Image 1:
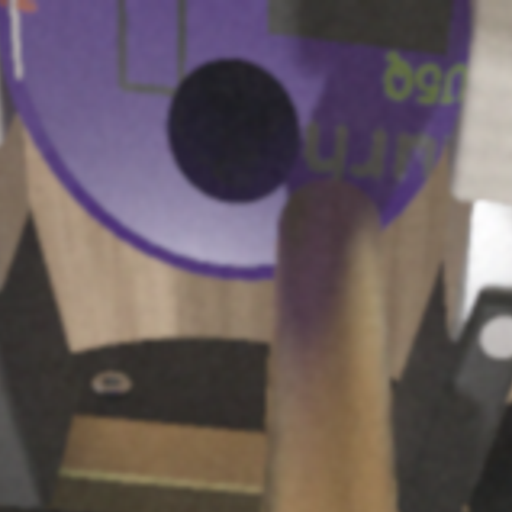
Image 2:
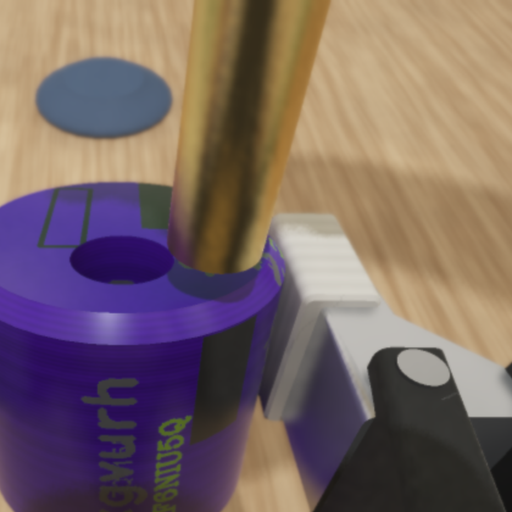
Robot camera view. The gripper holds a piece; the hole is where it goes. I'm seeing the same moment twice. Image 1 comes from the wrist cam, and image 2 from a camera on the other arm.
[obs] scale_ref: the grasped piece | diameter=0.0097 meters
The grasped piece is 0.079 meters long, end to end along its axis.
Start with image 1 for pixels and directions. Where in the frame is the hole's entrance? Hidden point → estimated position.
x=233, y=133
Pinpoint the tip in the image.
x=329, y=232
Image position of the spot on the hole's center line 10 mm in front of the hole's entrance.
x=226, y=163
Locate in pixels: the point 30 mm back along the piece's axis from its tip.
x=329, y=414
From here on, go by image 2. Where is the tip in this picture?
x=214, y=244
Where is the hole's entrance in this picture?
x=121, y=258
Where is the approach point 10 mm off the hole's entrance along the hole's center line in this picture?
x=123, y=174
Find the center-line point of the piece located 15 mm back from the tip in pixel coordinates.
x=243, y=93
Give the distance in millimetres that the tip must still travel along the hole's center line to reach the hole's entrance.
4.9 mm
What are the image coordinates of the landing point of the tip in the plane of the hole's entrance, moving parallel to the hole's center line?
x=208, y=286
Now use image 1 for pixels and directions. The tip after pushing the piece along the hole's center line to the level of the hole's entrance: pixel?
x=329, y=216
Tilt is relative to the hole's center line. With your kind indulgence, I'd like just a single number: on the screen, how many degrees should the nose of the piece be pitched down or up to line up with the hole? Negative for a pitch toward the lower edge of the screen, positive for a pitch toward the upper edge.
-8.8°
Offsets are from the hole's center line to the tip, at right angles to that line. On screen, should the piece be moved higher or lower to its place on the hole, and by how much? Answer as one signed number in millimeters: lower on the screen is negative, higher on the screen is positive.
+7.2 mm
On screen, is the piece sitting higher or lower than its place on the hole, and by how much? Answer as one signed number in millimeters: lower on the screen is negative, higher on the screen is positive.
-7.2 mm
